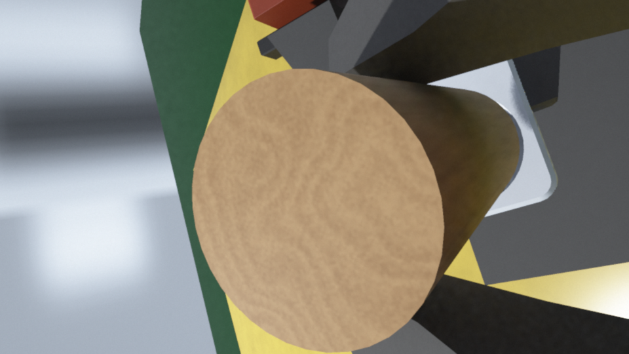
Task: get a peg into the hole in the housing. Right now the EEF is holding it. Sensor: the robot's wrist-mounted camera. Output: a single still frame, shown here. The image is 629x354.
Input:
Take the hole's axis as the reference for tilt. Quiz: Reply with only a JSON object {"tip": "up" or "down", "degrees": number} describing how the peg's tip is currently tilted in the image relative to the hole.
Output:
{"tip": "up", "degrees": 8}
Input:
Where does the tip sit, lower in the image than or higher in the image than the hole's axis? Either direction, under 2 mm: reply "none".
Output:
none
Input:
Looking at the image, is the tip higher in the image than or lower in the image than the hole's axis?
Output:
Lower
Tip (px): [454, 150]
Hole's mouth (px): [462, 150]
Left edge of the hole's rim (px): [407, 151]
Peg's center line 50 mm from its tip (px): [384, 179]
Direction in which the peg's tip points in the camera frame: [0.48, -0.15, 0.86]
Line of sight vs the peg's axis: 13°
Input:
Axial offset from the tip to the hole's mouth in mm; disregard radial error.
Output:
Hard to tell from nearly end-on: probably 7 to 21 mm. A side view would settle it.
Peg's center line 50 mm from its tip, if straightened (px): [383, 133]
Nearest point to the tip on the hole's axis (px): [451, 147]
